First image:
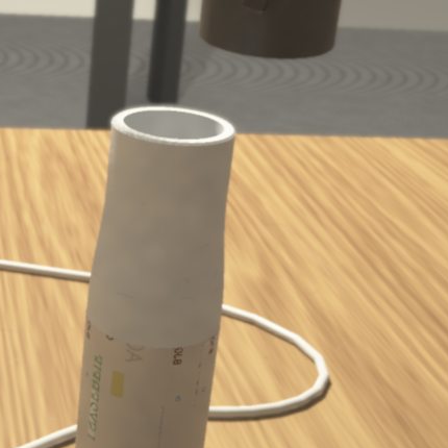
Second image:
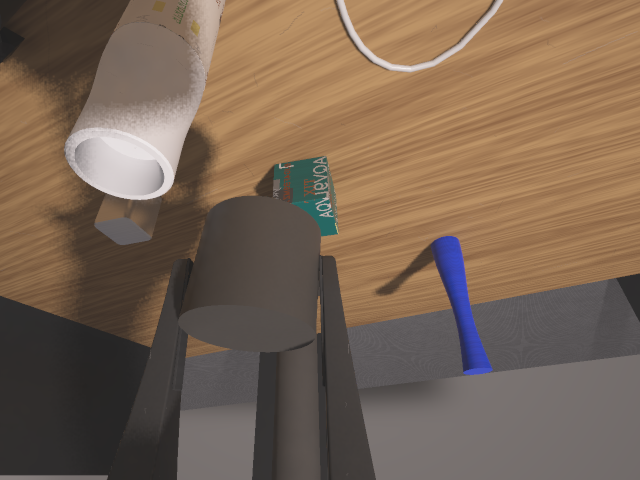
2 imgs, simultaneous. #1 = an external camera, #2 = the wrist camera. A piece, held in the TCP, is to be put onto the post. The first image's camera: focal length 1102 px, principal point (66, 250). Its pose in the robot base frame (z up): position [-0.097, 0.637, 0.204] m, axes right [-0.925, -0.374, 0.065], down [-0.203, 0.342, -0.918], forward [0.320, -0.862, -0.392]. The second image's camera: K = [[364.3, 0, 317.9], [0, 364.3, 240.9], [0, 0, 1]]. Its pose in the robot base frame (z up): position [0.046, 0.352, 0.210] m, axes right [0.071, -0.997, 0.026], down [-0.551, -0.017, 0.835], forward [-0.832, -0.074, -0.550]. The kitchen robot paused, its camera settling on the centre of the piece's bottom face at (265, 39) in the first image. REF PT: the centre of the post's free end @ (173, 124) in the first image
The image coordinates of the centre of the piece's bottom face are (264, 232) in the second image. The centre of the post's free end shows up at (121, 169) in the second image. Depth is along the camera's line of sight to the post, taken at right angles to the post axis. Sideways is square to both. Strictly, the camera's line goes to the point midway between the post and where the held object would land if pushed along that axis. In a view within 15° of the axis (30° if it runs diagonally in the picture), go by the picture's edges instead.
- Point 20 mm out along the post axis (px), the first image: (183, 37)
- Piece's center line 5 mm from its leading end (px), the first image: (268, 19)
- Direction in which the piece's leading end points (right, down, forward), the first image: [-0.05, 0.89, 0.46]
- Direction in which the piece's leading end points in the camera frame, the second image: [0.05, -0.84, 0.55]
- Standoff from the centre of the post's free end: 13.8 mm
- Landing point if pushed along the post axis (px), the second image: (266, 196)
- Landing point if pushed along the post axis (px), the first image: (258, 92)
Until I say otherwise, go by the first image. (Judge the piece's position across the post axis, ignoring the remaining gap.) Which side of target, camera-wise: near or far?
Far.
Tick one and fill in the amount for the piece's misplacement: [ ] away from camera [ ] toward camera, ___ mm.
Away from camera, 37.5 mm
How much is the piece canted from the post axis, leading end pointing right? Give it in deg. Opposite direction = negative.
0
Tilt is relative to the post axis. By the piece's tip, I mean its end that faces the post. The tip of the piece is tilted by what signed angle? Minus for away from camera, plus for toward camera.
-4°
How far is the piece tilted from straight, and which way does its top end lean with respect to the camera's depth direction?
4 degrees, top end toward the camera
